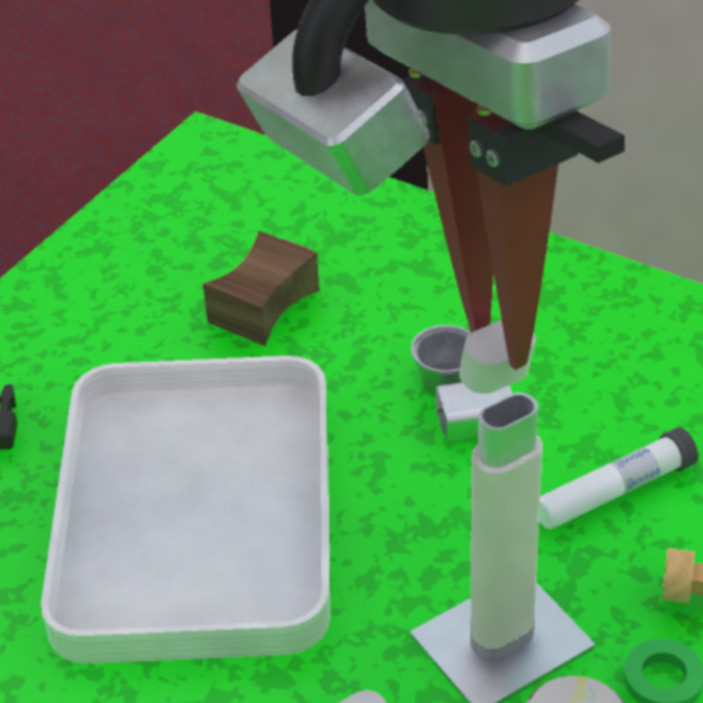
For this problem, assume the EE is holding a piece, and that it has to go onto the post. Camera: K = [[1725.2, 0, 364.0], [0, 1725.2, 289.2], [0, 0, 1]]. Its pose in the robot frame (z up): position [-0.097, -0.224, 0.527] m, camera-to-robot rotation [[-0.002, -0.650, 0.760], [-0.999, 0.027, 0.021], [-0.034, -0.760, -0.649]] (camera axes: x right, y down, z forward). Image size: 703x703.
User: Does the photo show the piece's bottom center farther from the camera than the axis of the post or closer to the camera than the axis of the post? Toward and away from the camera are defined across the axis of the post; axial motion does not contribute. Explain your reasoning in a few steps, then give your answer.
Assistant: Bottom at (494, 371), post at (508, 411)
Gap along the axis ≈ 14.5 mm
Pushed straight on, it lands at (493, 402)
Its miss has a component of 8.5 px farther from the camera
Scale that way ≈ 2.05 px/mm
Offset = 8.5 / 2.05 = 4.1 mm
So: Farther
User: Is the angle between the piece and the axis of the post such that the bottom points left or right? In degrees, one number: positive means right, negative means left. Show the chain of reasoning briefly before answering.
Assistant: Bottom at (494, 371)
10 mm back along its center line: (498, 352)
If it were straight, that would be at (494, 349)
The difference has a component of 3.8 px right
At about 3.0 px/mm, that's 3.8 / 3.0 = 1.3 mm
Its tail end leans asin(1.3 / 10) = 7° that way, so its bottom points left
So: -7
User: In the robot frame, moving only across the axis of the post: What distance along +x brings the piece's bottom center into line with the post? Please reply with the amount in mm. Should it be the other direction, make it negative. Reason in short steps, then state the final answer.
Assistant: Move right ≈ 5.2 mm, along [-0.08, -1.00, 0.00]
Move farther from the camera ≈ -4.2 mm, along [1.00, -0.08, 0.00]
x: 5.2 × -0.08 + -4.2 × 1.0 = -4.6 mm
So: -4.6
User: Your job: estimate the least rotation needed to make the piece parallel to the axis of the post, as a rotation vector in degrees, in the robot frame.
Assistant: [-7, 7, 0]
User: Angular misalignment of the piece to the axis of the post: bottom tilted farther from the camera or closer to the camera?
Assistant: Farther
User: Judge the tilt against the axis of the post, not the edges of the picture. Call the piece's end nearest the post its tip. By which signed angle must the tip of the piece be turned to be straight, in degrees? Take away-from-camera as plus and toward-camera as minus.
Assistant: -6°
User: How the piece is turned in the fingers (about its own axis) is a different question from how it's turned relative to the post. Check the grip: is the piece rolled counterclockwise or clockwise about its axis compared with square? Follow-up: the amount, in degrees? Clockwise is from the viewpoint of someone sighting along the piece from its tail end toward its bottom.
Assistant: Clockwise, 3°
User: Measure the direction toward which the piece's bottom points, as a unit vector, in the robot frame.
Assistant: [0.12, 0.12, -0.99]
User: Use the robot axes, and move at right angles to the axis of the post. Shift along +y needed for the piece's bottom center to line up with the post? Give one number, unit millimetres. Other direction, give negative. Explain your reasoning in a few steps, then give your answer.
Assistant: Move right ≈ 5.2 mm, along [-0.08, -1.00, 0.00]
Move farther from the camera ≈ -4.2 mm, along [1.00, -0.08, 0.00]
y: 5.2 × -1.0 + -4.2 × -0.08 = -4.9 mm
So: -4.9
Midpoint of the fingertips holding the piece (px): (499, 354)
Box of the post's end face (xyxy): [479, 392, 537, 429]
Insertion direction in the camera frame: [0.03, 0.76, 0.65]
